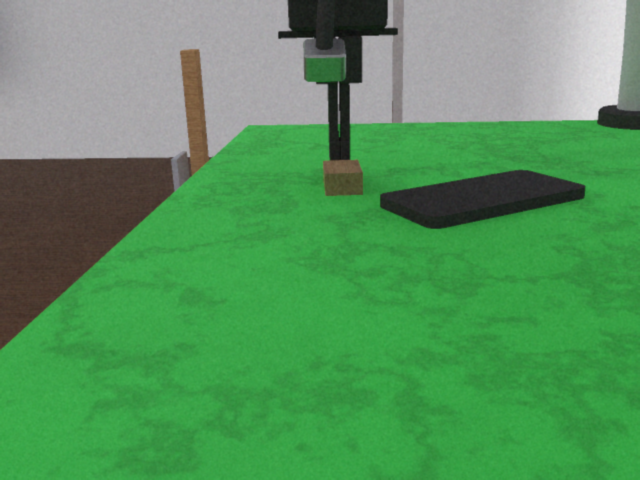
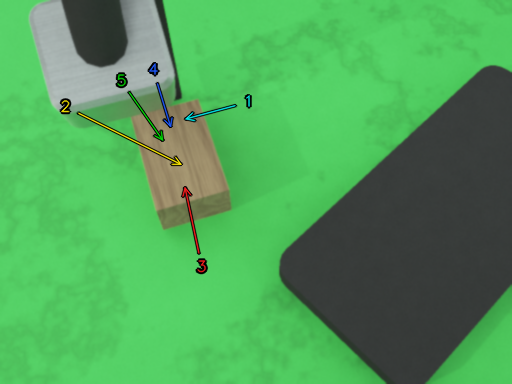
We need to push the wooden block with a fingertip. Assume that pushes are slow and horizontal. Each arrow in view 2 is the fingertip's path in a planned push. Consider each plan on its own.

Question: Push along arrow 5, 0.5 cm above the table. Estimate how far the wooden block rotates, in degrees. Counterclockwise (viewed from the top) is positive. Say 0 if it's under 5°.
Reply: 0

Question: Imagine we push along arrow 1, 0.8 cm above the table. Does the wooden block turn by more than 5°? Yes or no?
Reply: Yes

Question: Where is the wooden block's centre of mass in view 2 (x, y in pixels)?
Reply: (181, 163)
